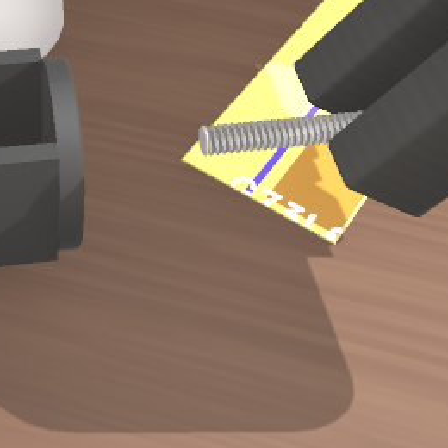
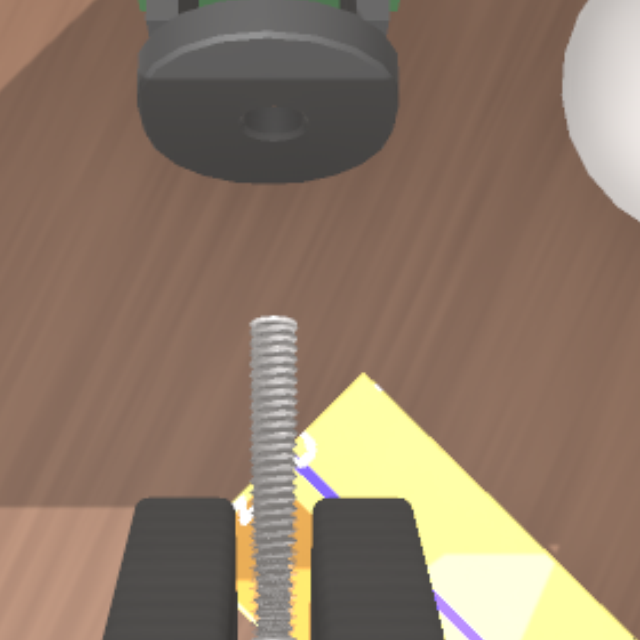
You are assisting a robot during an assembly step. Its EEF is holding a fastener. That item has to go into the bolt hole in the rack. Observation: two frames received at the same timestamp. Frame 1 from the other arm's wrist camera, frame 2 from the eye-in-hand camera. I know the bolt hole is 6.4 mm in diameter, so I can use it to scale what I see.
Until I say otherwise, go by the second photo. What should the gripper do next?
It's lined up and straight, so slide it straight in.
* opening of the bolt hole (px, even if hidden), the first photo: (70, 153)
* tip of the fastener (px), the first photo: (202, 140)
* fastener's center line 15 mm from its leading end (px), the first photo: (293, 132)
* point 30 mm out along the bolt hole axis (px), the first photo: (257, 135)
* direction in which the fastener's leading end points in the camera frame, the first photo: [-0.99, 0.09, -0.11]
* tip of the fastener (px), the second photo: (273, 322)
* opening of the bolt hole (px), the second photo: (273, 124)
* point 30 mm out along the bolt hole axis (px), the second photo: (273, 409)
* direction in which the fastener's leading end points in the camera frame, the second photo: [0.00, -1.00, 0.07]
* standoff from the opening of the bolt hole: 21.0 mm
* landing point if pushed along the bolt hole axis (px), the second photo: (273, 124)
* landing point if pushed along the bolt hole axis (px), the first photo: (70, 153)
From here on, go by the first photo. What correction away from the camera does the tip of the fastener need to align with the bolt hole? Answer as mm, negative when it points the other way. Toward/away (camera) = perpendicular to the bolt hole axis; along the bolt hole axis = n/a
0.0
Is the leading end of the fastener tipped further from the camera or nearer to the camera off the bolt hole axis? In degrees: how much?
0°
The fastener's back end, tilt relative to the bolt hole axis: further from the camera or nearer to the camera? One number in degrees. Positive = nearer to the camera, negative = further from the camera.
0
